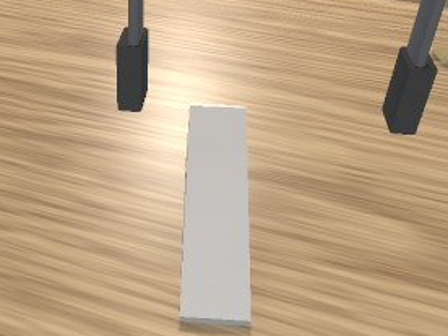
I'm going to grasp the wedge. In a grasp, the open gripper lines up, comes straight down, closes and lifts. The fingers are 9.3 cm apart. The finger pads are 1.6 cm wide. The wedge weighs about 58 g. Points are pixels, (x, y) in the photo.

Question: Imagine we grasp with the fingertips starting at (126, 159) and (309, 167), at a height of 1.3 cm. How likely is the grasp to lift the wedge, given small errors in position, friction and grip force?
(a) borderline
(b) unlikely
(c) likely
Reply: c
